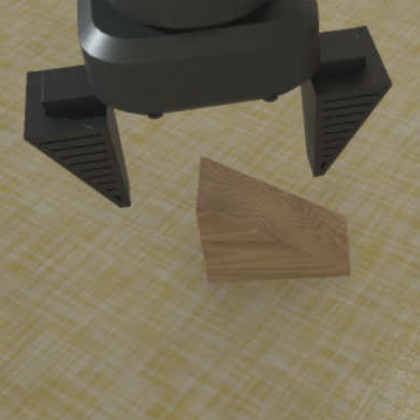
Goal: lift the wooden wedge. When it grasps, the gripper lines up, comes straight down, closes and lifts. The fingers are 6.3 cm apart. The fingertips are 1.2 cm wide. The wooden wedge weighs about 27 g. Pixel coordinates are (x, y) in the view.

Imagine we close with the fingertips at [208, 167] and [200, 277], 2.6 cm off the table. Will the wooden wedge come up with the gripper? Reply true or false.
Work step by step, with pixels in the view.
Way in: clear.
The fingers overlap it by 1.6 cm from their tips.
Width at the pads: 3.2 cm
Once gripped, the pads press on it head-on.
Weight: about 27 g
Center of mass: [256, 229], 2.0 cm horizontally from the middle of where it's gripped
The pads can hold that.
Answer: true
